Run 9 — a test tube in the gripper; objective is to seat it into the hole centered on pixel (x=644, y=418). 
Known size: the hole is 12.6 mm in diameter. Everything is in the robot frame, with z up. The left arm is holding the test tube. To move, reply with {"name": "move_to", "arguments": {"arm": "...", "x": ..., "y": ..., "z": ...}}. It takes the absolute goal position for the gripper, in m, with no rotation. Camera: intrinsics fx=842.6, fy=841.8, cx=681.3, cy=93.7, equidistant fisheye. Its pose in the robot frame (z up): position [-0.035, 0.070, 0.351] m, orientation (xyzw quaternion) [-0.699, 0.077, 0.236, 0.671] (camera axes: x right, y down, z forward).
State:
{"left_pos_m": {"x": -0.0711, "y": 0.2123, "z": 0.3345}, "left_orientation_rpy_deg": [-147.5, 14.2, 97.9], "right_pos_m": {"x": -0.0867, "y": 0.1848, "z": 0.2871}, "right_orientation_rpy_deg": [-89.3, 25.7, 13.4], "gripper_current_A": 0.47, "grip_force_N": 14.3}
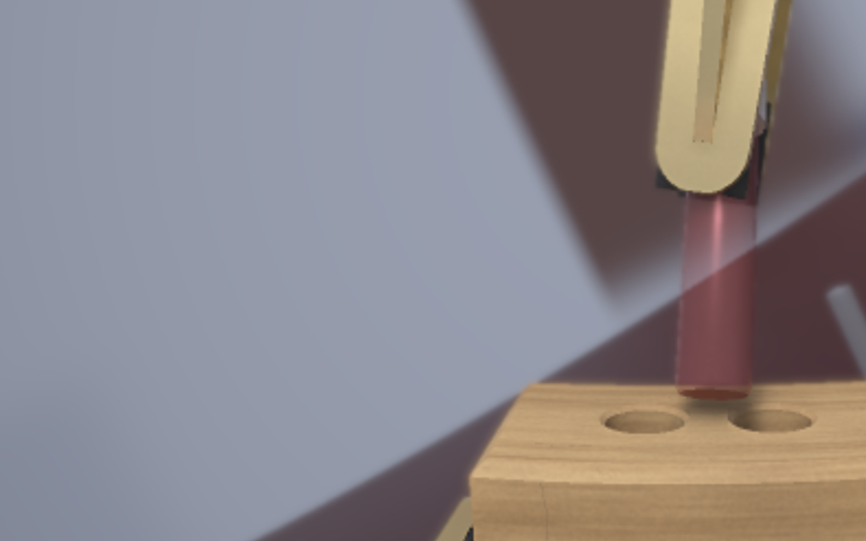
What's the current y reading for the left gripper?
0.2123
